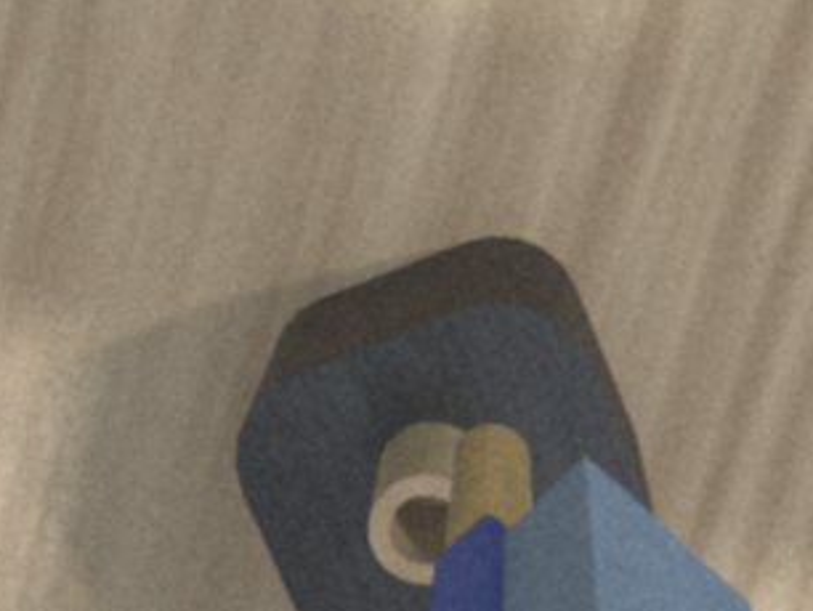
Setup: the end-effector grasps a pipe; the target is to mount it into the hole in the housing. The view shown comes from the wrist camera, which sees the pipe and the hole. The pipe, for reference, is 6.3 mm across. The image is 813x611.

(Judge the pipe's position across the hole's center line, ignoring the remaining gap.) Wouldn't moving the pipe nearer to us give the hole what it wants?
No

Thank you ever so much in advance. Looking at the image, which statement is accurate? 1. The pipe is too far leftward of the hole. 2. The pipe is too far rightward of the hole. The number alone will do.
2

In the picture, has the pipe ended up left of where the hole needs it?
No
